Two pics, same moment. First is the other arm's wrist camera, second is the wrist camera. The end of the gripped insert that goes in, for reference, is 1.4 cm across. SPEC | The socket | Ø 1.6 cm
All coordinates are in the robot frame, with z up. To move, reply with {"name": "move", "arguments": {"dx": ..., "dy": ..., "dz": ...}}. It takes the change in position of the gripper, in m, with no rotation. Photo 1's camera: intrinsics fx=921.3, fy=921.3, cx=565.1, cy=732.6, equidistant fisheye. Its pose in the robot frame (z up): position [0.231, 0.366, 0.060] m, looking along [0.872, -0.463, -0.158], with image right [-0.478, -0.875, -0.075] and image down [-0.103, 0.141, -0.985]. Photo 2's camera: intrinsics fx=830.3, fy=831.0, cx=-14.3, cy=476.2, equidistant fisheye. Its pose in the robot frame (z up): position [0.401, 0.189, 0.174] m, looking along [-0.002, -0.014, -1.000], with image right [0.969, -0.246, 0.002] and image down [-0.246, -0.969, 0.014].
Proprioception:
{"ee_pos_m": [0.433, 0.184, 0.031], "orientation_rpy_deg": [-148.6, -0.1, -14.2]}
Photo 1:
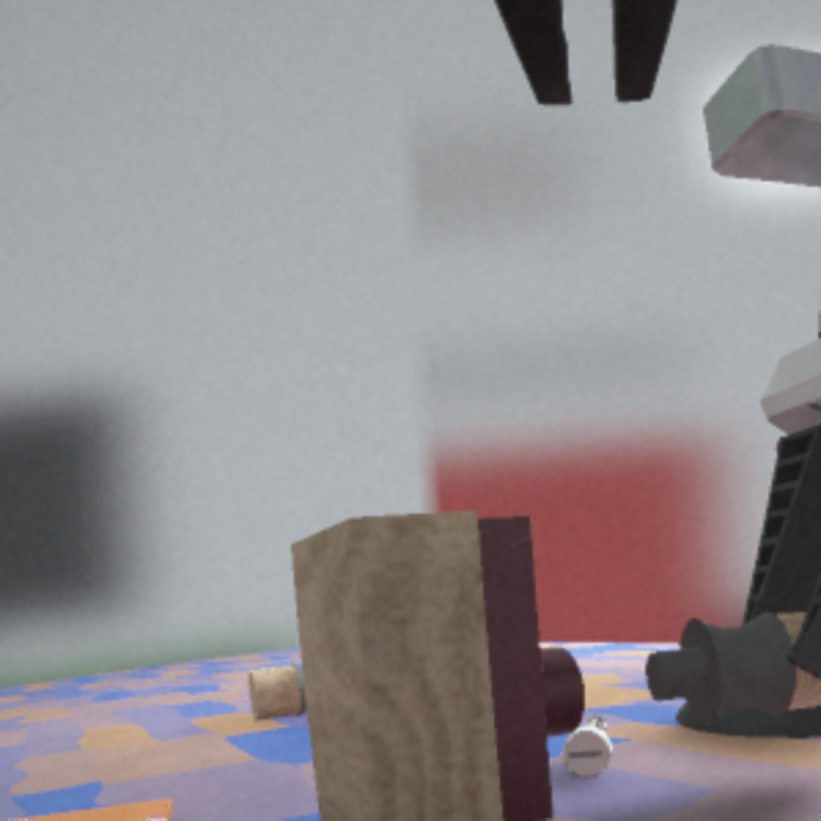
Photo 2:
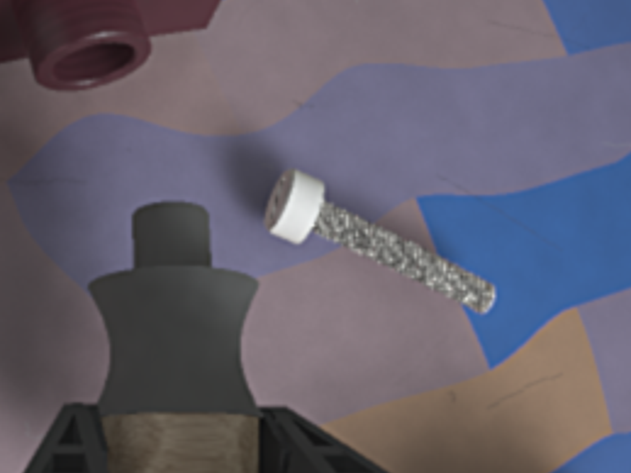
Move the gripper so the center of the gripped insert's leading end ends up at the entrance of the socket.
{"name": "move", "arguments": {"dx": -0.005, "dy": 0.031, "dz": 0.000}}
